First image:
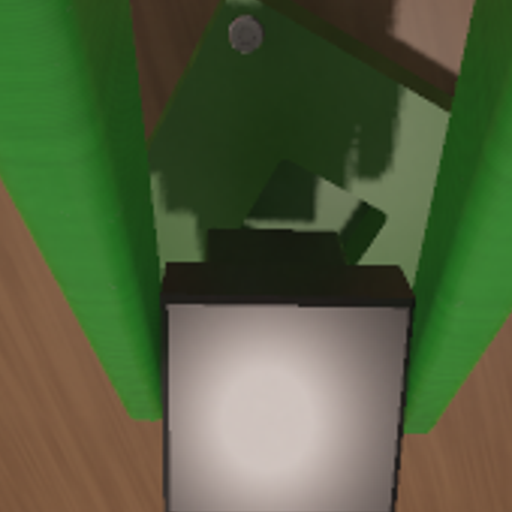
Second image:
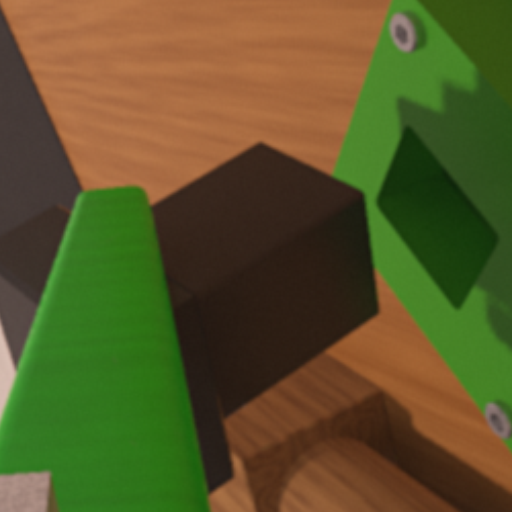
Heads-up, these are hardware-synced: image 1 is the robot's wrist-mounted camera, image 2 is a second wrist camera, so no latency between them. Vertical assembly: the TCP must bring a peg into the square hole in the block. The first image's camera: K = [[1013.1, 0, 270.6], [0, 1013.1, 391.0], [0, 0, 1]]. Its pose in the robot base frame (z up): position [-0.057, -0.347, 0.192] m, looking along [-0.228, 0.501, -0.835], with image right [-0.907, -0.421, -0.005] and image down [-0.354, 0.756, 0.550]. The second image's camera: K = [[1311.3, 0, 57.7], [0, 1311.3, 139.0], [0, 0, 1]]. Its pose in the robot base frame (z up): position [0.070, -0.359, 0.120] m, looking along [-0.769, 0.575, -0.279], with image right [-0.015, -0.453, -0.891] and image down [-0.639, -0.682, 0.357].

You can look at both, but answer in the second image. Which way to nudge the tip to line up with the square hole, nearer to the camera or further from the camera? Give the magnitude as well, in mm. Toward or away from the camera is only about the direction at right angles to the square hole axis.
Further, 2.5 mm
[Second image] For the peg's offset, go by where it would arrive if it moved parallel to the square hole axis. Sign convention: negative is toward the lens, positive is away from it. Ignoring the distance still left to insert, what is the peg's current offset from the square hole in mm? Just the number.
-2.5
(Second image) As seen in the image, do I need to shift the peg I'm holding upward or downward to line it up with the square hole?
downward
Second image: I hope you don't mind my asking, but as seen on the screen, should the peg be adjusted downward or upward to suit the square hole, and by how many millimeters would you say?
Downward, 6.3 mm
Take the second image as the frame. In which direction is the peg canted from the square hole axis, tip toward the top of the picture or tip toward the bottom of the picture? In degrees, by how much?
Up, 7.1°
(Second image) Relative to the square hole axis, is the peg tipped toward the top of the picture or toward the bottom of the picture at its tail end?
Down
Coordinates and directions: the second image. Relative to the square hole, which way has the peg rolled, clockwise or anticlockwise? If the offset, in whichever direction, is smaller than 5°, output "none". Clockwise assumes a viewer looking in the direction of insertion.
Anticlockwise
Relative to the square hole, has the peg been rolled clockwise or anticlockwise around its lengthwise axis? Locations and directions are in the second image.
Anticlockwise
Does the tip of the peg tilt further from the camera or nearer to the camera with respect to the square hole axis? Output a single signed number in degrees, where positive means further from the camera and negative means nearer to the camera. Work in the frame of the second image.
5.2
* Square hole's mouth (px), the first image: (305, 237)
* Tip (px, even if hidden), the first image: (270, 292)
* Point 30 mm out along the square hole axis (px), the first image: (309, 313)
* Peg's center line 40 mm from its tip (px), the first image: (281, 387)
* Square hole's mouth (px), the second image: (432, 219)
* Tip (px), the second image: (321, 224)
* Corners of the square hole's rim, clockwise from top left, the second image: (406, 121), (501, 237), (458, 313), (373, 203)
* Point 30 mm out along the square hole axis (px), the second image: (270, 293)
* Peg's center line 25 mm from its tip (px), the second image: (193, 305)
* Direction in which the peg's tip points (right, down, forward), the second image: [0.81, -0.44, 0.38]
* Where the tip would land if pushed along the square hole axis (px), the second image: (421, 179)
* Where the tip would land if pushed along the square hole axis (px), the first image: (271, 246)
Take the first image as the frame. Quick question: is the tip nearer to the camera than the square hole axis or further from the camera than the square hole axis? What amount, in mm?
Further, 1.7 mm
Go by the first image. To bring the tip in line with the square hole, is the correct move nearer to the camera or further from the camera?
Nearer
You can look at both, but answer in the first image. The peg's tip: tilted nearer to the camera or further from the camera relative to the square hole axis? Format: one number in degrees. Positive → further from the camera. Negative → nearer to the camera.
8.4
